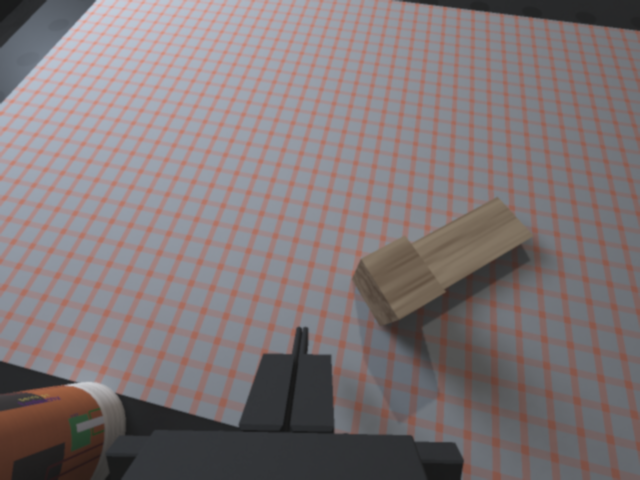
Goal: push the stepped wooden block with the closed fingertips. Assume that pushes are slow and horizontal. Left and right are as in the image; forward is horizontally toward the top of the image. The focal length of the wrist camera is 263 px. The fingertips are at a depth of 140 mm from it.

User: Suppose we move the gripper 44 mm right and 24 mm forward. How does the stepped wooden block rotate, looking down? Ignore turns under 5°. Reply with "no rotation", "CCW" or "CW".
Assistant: no rotation

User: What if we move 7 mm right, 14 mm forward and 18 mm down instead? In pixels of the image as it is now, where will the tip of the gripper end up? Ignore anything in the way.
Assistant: (316, 312)

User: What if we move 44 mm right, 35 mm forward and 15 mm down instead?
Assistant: (375, 276)

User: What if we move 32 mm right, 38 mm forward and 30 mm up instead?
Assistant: (367, 248)
